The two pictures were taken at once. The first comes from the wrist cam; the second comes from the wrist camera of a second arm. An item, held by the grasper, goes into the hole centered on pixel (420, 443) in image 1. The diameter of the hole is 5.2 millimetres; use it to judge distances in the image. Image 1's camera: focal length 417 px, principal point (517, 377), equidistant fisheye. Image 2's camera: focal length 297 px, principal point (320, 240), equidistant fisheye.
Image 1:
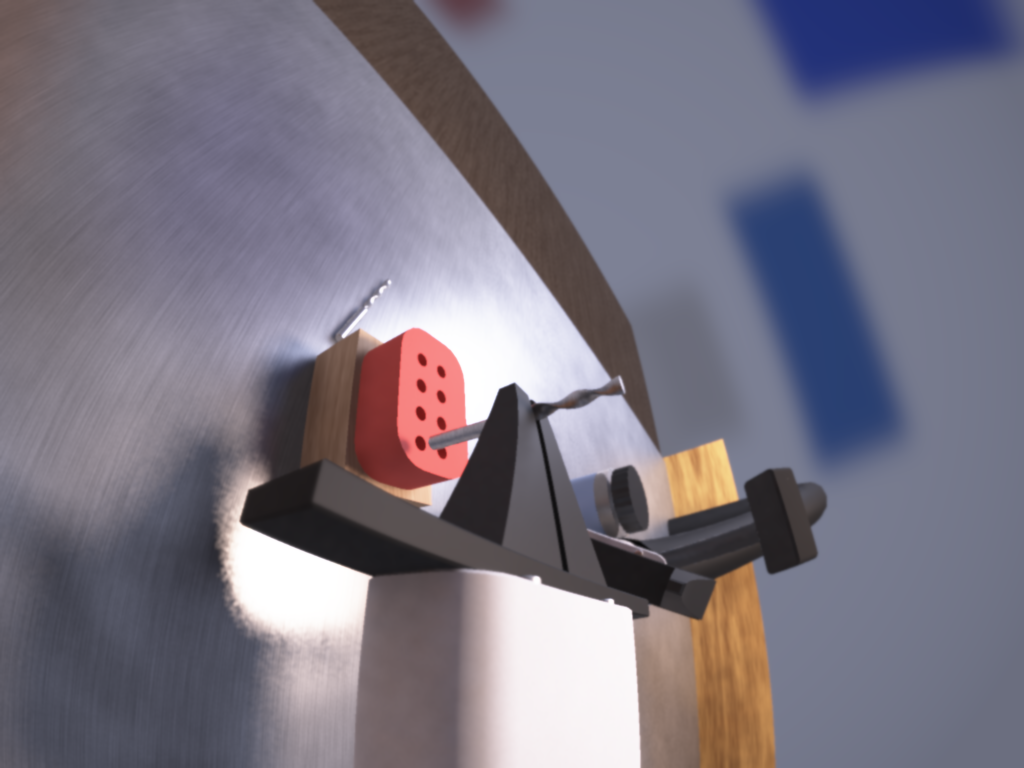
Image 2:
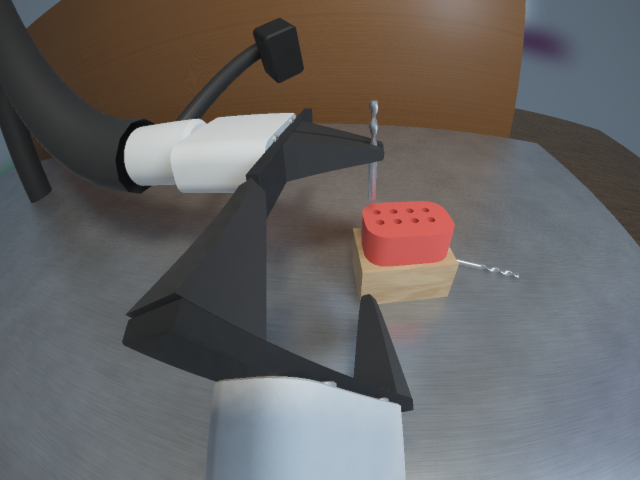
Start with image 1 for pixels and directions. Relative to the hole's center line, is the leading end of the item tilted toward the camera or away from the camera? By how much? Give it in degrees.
toward, 1 deg

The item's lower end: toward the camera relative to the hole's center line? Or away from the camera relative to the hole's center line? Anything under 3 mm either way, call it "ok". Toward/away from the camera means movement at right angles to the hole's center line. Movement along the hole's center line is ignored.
toward

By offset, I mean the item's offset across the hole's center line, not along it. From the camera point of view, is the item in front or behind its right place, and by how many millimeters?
In front, 3.9 mm

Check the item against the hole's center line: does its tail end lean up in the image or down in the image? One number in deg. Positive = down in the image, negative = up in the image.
2

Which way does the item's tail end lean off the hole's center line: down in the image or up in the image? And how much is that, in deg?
down, 2 deg
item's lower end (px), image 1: (431, 443)
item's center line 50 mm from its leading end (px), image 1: (588, 395)
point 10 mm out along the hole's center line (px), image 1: (444, 435)
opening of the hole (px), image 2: (376, 212)
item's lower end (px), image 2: (371, 199)
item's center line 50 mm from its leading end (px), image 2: (373, 117)
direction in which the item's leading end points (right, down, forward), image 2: [0.06, 0.77, 0.64]
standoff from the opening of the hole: 7.4 mm
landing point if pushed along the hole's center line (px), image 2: (370, 209)
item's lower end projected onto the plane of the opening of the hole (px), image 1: (414, 449)
